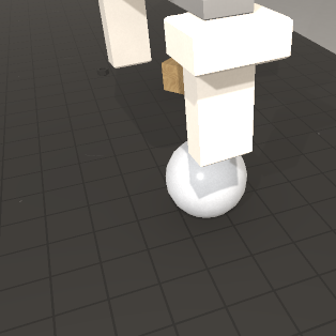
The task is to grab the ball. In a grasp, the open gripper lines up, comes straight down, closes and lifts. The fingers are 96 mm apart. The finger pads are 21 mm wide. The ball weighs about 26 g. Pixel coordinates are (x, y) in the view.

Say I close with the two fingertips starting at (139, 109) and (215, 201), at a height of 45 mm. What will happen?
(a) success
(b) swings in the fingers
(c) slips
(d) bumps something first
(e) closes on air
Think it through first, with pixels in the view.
Way in: clear.
Between the pads: nothing. They close 3 mm short of it.
Answer: e
